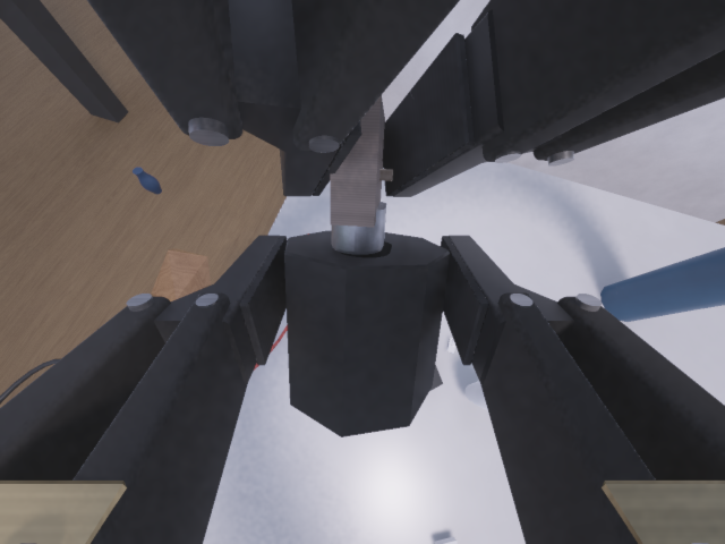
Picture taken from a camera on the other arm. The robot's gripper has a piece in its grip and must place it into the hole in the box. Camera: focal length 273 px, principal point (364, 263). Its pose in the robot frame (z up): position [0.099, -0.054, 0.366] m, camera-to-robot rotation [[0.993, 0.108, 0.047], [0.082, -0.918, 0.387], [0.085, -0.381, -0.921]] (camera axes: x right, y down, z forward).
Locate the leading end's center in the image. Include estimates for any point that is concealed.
(359, 243)
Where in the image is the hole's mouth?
(366, 247)
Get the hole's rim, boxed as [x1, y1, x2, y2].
[338, 239, 392, 257]
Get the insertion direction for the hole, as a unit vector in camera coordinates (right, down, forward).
[-0.05, 0.96, 0.28]
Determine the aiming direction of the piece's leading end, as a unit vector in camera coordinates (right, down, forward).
[-0.04, 0.94, 0.33]
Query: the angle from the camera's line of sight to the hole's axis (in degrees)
77
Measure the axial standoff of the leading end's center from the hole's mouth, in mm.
2
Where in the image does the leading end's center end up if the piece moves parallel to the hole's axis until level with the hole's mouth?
(359, 248)
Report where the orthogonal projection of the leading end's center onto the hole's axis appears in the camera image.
(366, 242)
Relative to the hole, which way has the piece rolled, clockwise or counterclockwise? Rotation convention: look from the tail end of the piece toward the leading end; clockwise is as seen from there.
Counterclockwise
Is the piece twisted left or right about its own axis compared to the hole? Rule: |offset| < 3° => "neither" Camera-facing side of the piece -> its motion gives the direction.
Right
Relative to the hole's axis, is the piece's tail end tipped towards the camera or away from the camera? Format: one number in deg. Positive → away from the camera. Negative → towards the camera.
-3
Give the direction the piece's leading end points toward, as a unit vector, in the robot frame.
[0.08, -0.74, -0.67]
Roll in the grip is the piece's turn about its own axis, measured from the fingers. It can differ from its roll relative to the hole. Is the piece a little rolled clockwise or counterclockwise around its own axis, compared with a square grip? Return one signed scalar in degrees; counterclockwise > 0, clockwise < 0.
-26
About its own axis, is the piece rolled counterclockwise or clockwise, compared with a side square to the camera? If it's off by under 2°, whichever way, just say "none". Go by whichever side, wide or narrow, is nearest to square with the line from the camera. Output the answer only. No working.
Clockwise
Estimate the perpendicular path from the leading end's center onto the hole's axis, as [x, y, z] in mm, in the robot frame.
[2.4, 1.3, -1.3]
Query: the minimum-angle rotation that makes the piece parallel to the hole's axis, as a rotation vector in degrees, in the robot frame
[-3, 0, 0]
